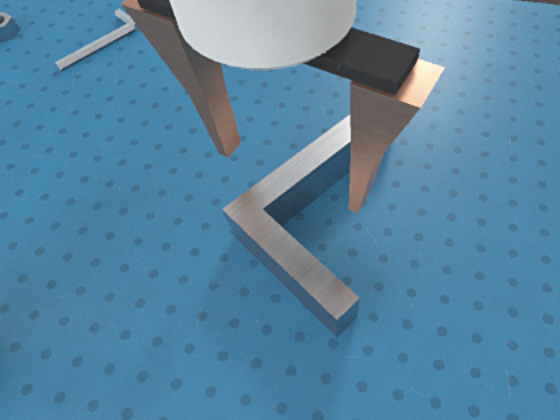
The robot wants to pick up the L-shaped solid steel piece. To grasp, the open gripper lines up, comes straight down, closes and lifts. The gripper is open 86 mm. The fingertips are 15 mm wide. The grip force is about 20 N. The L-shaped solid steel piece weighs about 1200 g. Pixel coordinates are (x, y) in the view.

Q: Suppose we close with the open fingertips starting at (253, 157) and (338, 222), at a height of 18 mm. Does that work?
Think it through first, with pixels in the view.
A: Way in: clear.
The fingers overlap it by 17 mm from their tips.
Width at the pads: 18 mm
Once gripped, the pads press on it head-on.
Weight: about 1200 g
Center of mass: (312, 202), 19 mm horizontally from the middle of where it's gripped
The pads can hold that.
Answer: Yes.
